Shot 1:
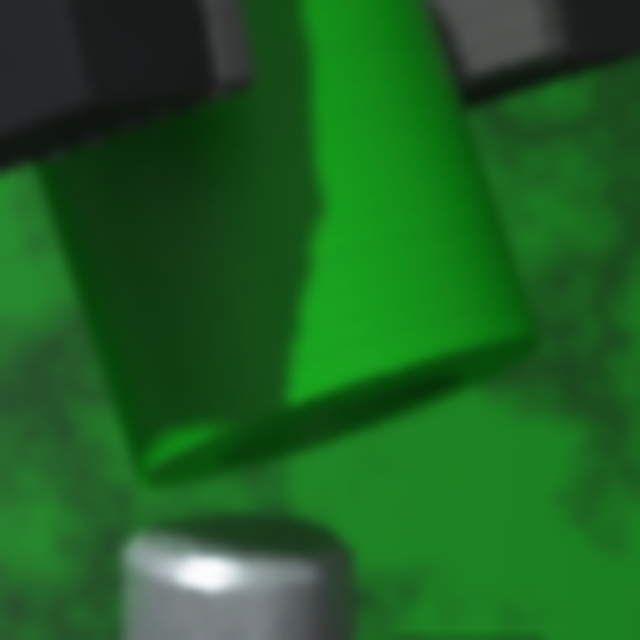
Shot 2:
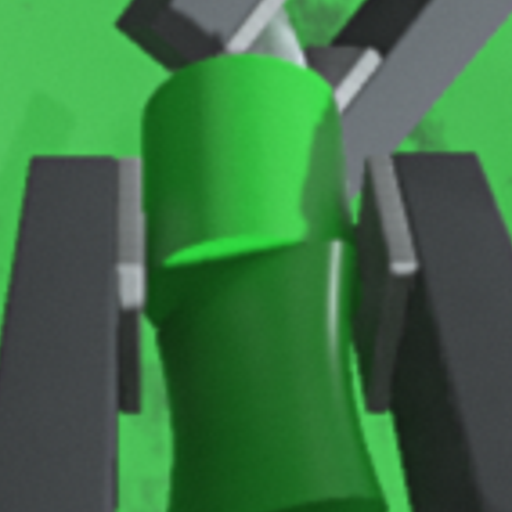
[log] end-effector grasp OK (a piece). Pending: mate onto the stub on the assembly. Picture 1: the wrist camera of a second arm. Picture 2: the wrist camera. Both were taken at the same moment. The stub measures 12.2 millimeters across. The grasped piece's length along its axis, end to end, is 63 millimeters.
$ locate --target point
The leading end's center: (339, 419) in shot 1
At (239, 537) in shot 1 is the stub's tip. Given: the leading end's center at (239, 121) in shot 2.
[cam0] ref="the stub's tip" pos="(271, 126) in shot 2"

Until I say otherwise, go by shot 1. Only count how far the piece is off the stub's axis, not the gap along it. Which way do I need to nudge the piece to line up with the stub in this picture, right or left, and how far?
Left, 5 mm
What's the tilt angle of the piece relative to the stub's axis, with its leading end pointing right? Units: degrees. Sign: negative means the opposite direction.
20
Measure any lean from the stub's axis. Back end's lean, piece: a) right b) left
b
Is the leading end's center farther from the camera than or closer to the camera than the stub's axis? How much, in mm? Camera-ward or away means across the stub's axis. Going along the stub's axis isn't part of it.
1 mm farther
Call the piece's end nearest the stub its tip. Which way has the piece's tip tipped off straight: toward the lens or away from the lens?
Toward the lens, by 19°.
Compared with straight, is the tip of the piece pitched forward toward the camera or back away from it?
The tip is pitched forward toward the camera.
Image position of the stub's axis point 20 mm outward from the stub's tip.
(246, 147)
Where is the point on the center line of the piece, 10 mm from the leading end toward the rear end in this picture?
(277, 238)
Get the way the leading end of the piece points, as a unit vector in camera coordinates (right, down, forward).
[0.31, 0.95, -0.03]
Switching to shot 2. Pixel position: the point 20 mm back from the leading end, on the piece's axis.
(248, 271)
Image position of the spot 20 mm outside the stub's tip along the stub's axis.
(290, 200)
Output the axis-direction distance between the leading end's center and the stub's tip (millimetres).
6
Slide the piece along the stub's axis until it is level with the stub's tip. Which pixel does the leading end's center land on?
(235, 102)
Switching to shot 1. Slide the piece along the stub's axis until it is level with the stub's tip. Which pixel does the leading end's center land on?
(335, 533)
